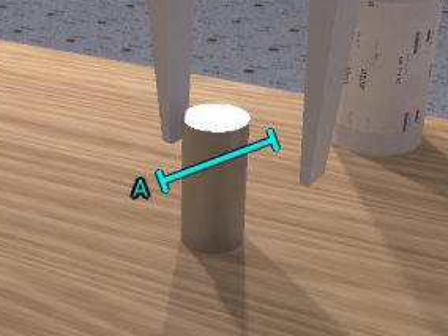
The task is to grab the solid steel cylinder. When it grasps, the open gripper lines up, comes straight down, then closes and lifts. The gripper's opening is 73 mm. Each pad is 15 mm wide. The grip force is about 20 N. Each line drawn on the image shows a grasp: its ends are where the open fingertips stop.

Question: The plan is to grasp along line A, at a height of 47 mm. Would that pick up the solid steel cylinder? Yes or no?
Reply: Yes
